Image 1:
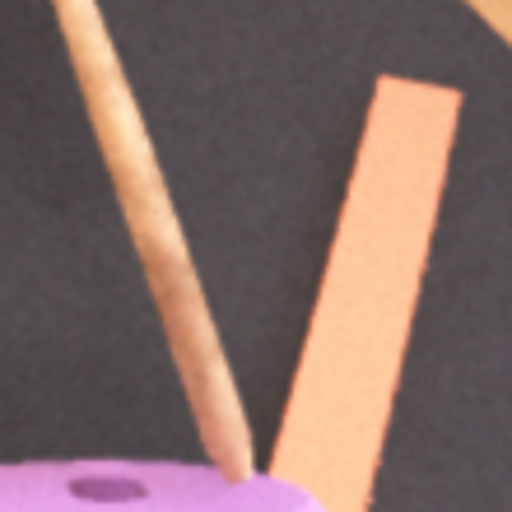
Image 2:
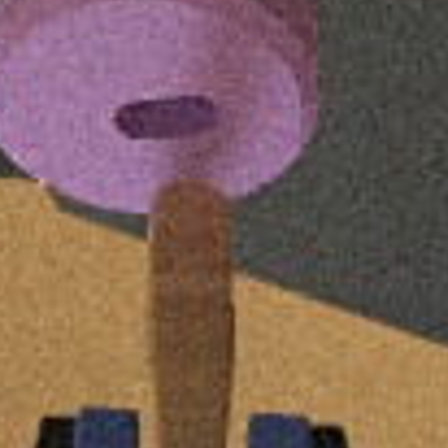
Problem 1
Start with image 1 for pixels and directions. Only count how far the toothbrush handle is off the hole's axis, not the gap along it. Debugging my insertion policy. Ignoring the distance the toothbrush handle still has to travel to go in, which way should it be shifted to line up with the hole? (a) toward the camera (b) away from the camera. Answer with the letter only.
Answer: a

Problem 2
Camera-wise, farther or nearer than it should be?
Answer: Farther

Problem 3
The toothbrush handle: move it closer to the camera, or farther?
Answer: Closer

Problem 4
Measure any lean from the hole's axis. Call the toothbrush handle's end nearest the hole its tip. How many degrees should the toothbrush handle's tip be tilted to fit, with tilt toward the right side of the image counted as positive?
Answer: -19°

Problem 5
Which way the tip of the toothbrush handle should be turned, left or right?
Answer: It should be turned to the left.

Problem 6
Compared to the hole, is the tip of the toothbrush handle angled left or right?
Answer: Right.

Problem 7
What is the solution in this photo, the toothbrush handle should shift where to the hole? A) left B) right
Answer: A

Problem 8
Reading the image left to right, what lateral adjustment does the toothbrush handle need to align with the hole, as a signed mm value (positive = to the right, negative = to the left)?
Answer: -13 mm

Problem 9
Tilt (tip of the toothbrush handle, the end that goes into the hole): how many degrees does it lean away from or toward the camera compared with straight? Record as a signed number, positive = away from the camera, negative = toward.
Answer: -3°
